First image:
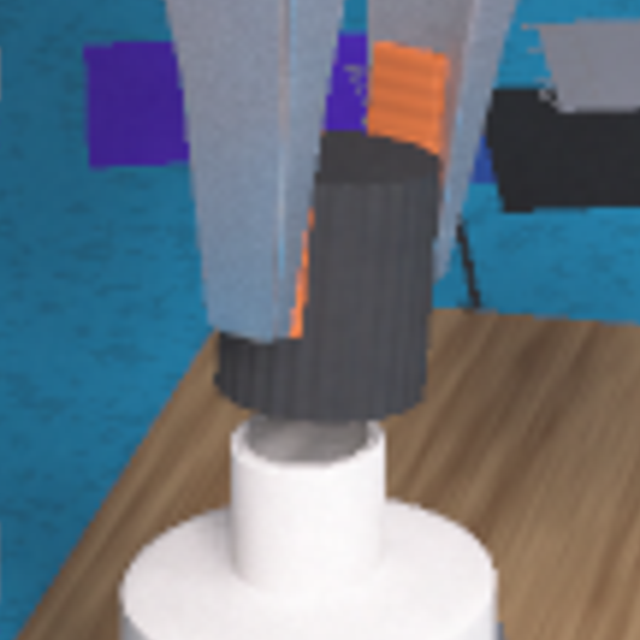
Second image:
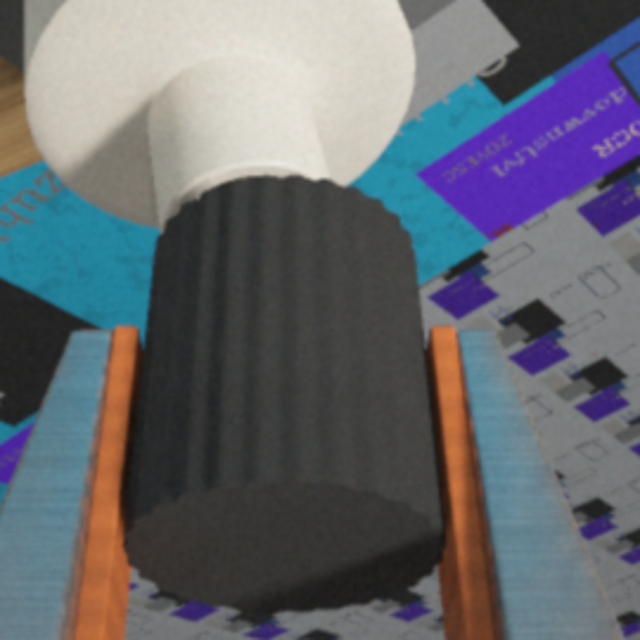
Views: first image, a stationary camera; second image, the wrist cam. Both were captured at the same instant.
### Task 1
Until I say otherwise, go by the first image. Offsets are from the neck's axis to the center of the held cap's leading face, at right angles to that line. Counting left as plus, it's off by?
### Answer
-2 mm
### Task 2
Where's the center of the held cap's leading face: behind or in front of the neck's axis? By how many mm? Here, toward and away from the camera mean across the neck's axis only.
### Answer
In front, 4 mm
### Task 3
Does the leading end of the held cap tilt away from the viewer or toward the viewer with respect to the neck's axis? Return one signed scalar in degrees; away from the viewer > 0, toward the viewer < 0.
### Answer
-9
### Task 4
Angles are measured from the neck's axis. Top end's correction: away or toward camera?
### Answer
toward
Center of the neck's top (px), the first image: [307, 436]
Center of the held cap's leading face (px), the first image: [319, 389]
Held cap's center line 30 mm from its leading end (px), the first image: [337, 164]
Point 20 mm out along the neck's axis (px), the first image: [305, 297]
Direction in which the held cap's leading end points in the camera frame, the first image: [-0.09, 0.99, 0.13]
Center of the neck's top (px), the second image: [250, 227]
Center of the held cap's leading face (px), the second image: [284, 263]
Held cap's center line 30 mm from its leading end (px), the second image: [284, 542]
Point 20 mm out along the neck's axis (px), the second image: [281, 376]
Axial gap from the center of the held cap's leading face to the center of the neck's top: 9 mm
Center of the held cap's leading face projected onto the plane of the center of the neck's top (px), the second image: [270, 202]
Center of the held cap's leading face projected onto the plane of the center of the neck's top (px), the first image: [320, 450]
